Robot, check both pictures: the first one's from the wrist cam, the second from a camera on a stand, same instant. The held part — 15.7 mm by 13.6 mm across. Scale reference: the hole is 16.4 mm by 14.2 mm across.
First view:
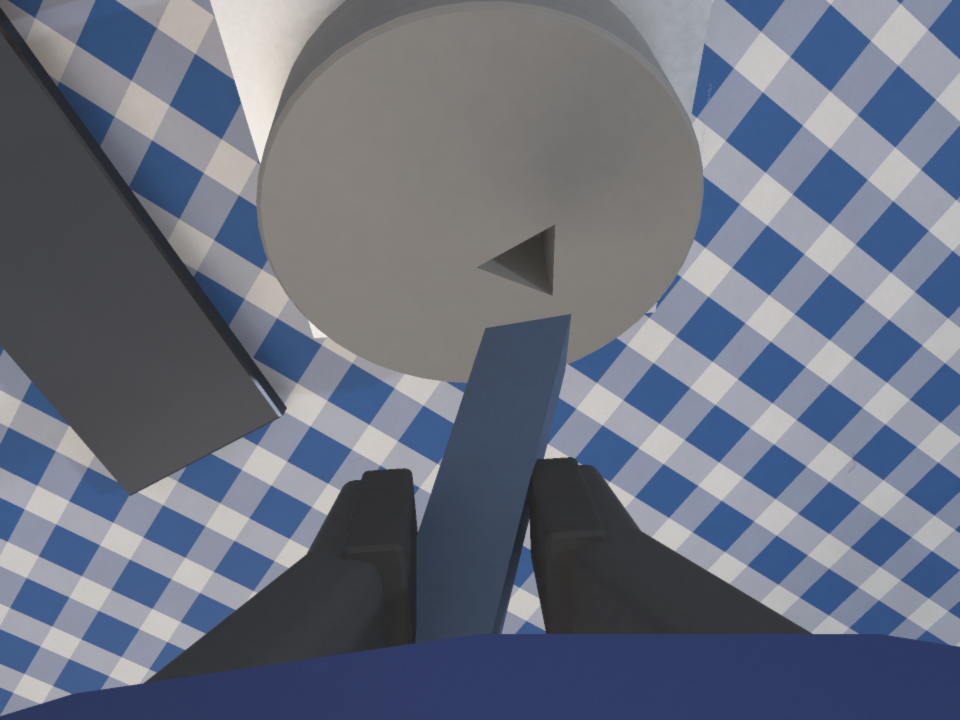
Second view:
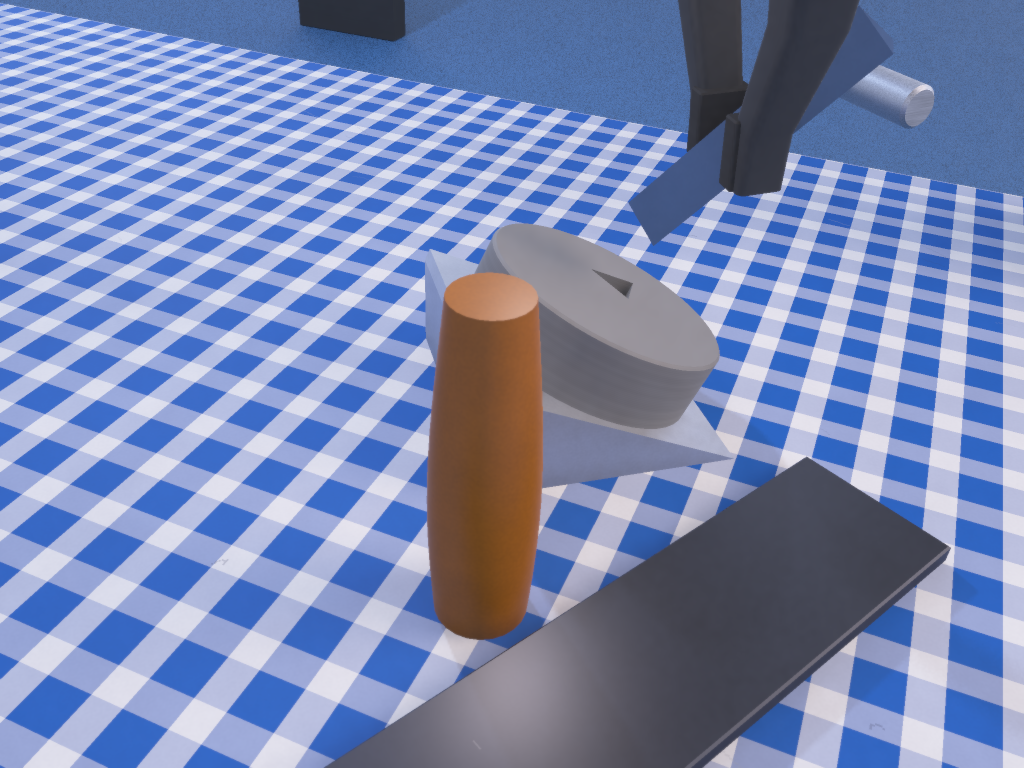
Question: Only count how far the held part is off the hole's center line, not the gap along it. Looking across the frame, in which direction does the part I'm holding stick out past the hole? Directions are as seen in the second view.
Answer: To the left.

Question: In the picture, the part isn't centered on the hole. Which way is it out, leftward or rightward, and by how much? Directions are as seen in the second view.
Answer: Leftward, 0.8 mm

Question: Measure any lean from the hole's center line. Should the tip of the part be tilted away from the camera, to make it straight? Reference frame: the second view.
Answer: No

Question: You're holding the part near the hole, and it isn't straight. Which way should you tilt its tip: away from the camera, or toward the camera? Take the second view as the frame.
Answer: toward

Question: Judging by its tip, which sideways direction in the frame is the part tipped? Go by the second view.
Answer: Left

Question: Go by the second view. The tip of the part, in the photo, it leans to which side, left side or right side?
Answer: left

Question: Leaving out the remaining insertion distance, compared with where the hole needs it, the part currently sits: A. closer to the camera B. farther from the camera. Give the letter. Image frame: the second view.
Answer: A

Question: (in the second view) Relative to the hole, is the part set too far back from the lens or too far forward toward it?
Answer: Too far forward toward the lens, 0.9 mm.

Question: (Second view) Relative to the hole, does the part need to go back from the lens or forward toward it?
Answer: Back from the lens, 0.9 mm.
